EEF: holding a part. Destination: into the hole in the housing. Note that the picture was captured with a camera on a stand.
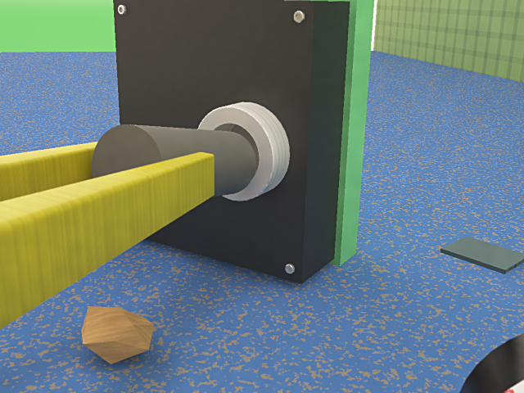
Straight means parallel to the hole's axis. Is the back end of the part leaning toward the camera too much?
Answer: Yes

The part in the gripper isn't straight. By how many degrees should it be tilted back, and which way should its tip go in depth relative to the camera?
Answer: 13°, tip toward the camera

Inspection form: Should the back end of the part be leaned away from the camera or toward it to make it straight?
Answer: The back end should be leaned 13° away from the camera.

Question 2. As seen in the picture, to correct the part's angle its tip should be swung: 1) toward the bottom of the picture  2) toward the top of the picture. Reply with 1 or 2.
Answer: 2

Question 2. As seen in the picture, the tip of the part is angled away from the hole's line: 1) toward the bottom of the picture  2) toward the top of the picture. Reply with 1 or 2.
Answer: 1

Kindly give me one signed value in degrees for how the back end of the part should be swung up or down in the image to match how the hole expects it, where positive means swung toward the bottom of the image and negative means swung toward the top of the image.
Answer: +8°

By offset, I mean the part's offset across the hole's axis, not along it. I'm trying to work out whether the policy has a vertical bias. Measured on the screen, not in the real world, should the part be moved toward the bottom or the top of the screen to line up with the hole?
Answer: Top

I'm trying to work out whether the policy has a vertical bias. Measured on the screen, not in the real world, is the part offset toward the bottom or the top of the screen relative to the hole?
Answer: Bottom

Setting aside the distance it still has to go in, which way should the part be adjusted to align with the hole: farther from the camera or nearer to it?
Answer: Nearer

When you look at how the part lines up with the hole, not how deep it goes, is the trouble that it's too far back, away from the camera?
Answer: Yes

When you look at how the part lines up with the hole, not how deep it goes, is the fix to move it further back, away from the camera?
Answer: No
